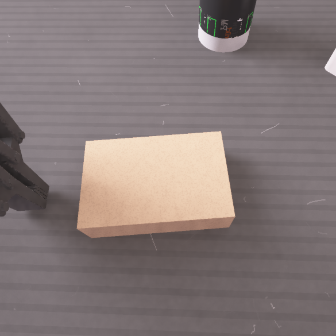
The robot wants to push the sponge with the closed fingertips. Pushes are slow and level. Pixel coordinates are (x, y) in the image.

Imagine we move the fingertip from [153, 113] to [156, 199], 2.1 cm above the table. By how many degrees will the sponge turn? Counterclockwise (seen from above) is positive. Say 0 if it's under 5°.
0
